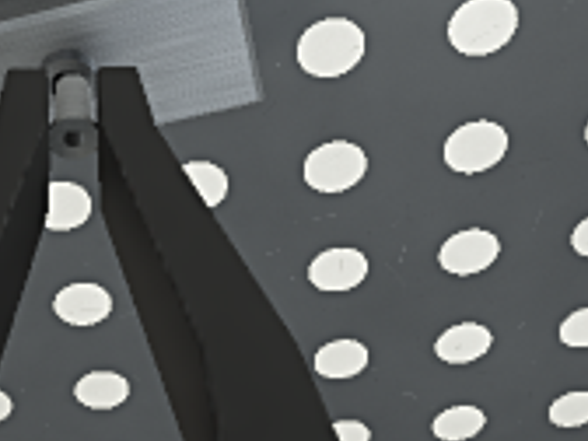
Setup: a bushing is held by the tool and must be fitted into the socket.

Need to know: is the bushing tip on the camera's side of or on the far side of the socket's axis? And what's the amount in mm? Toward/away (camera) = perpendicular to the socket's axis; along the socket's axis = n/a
Camera's side, 2.0 mm
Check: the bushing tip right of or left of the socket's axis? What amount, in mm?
Right, 1.3 mm
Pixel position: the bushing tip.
[72, 89]
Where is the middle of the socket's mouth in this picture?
[67, 86]
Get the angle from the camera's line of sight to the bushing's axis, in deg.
33 deg
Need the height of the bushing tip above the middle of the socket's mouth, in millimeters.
4.7 mm
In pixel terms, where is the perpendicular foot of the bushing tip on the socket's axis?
[67, 96]
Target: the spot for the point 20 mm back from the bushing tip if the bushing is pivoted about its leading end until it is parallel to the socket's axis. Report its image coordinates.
[73, 138]
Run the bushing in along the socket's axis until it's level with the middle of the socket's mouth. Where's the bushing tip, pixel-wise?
[72, 79]
